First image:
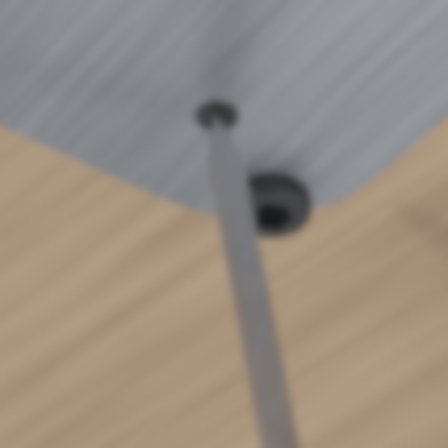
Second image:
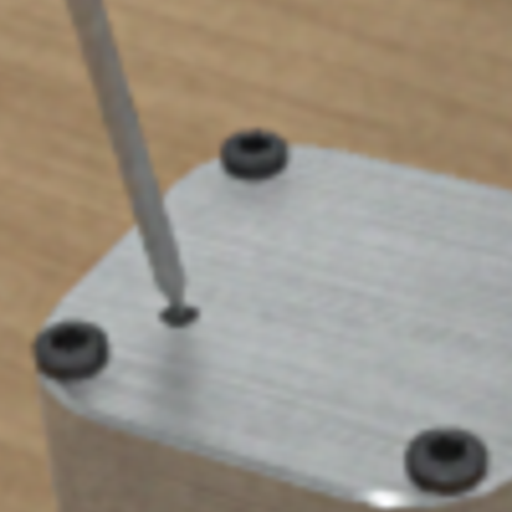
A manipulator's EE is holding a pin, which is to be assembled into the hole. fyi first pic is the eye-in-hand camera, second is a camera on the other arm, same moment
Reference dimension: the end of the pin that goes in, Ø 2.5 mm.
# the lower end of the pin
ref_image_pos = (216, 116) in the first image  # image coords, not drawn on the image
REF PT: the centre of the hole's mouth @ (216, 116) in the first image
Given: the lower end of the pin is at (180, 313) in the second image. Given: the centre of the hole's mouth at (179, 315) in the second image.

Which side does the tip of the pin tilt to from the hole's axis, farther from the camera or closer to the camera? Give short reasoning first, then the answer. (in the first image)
Tip at (216, 116)
20 mm back along its center line: (263, 359)
If it were straight, that would be at (217, 337)
The difference has a component of 28.0 px farther from the camera
At about 8.83 px/mm, that's 28.0 / 8.83 = 3.2 mm
Its tail end leans asin(3.2 / 20) = 9° that way, so its tip points closer to the camera
=> closer
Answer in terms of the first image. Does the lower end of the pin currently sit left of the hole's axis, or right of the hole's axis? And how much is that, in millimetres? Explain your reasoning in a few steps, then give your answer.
Tip at (216, 116), hole at (216, 116)
Gap along the axis ≈ 0.2 mm
Pushed straight in, it lands at (216, 114)
Its miss has a component of 0.2 px left
Scale that way ≈ 14.06 px/mm
Offset = 0.2 / 14.06 = 0.0 mm
=> 0.0 mm
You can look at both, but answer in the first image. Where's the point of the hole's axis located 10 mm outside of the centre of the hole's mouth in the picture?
(217, 220)
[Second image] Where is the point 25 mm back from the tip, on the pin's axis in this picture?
(107, 77)
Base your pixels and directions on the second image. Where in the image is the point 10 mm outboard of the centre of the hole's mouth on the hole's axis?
(170, 212)
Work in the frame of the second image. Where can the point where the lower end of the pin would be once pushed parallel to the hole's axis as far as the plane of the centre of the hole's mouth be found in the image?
(181, 315)
